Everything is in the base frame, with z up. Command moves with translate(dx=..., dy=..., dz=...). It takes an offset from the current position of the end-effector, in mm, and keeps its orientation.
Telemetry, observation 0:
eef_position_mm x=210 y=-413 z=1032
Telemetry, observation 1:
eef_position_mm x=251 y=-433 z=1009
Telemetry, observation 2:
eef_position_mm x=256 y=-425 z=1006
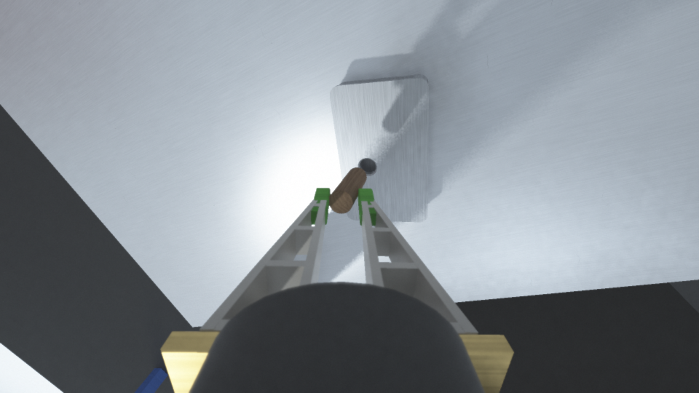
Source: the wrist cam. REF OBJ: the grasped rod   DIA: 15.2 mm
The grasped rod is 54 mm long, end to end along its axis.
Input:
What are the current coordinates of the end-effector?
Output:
x=256 y=-425 z=1006
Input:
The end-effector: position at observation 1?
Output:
x=251 y=-433 z=1009
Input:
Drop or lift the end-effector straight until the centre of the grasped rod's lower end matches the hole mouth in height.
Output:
translate(dx=0, dy=0, dz=-46)
